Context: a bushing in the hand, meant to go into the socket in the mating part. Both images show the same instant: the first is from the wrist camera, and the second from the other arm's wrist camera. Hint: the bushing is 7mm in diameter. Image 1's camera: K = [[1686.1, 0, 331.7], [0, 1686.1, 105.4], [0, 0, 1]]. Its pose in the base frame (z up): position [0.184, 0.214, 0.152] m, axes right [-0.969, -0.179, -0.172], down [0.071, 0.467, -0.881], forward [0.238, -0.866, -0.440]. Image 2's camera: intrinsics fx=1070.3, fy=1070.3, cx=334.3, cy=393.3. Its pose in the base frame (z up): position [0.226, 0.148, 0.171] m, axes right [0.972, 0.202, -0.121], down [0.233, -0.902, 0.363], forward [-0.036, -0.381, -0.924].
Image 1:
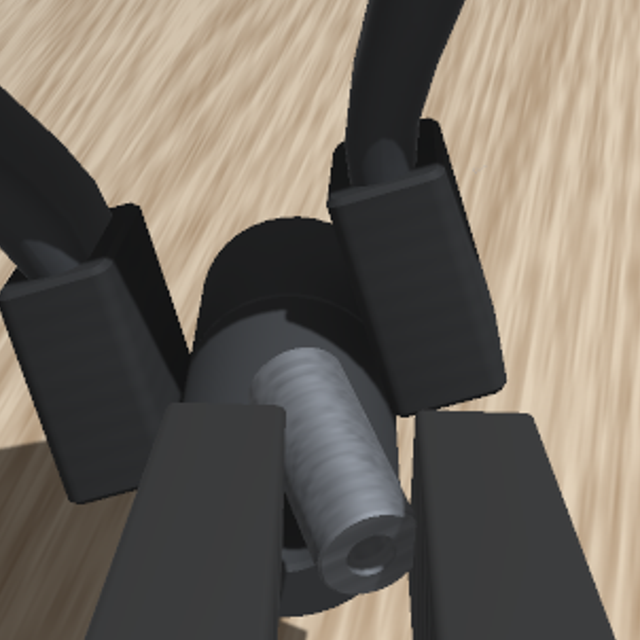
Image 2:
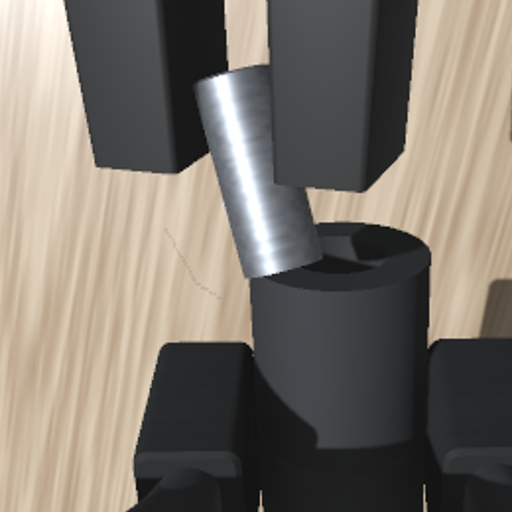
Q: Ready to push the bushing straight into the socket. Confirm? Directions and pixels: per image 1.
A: No. Swing the bushing's back end 19 deg left and 12 deg to the near side, pivoting on its tip. Shift the bushing 12.5 mm to the far side. Then slide it straight in.
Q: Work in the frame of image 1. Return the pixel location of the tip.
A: (296, 387)
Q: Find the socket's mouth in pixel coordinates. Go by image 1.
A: (282, 515)
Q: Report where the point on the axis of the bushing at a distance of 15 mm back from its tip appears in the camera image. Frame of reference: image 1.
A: (364, 539)
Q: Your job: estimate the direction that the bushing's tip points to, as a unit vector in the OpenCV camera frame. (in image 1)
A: [-0.30, -0.49, 0.82]
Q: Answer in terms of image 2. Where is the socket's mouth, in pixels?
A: (339, 254)
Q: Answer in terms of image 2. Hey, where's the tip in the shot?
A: (283, 267)
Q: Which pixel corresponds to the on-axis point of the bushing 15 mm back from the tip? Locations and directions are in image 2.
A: (237, 91)
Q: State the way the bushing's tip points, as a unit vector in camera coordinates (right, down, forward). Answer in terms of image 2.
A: [0.24, 0.95, 0.20]
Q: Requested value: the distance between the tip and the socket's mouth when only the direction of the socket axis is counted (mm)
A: 3.5 mm
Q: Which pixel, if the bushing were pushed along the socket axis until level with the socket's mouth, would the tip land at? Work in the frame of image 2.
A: (285, 304)
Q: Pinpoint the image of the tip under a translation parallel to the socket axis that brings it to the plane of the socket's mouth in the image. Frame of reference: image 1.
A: (297, 364)
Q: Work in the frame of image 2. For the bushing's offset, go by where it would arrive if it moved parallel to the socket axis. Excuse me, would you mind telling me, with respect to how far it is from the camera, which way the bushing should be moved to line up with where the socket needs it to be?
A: Farther from the camera
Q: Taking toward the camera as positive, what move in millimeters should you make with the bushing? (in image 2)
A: -11.4 mm
